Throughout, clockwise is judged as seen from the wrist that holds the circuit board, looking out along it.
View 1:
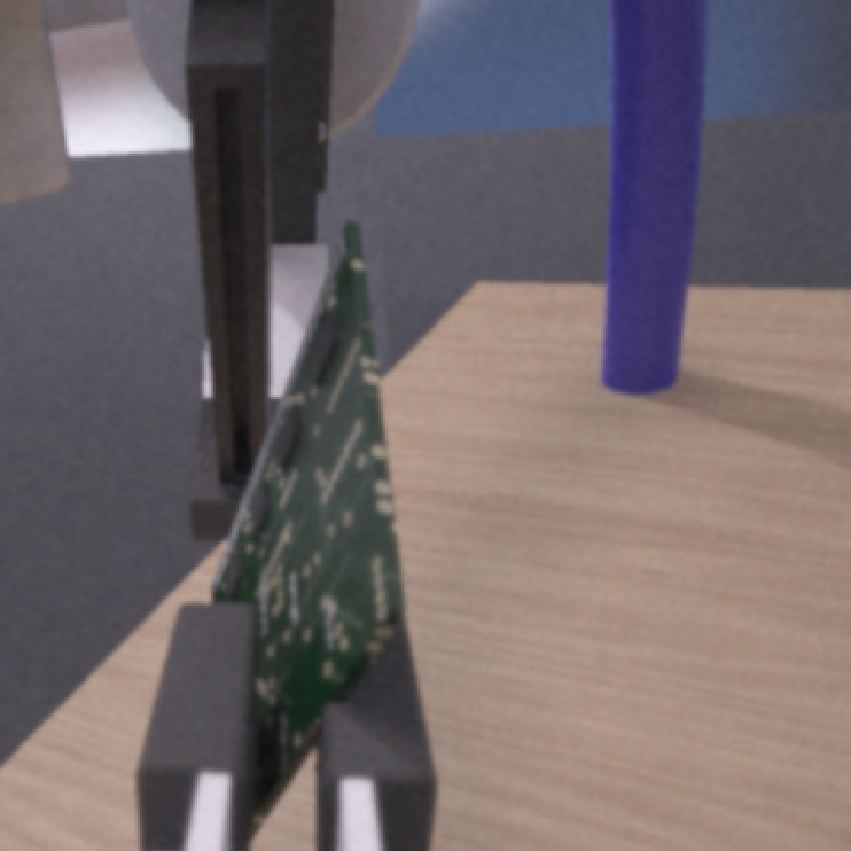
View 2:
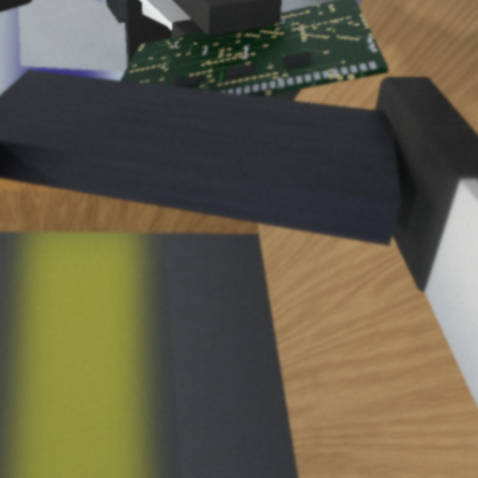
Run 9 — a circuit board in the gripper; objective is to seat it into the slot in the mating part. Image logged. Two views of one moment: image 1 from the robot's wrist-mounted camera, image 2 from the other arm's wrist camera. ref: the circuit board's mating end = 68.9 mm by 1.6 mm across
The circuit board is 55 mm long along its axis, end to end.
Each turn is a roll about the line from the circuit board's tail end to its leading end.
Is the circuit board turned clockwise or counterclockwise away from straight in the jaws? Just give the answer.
Clockwise
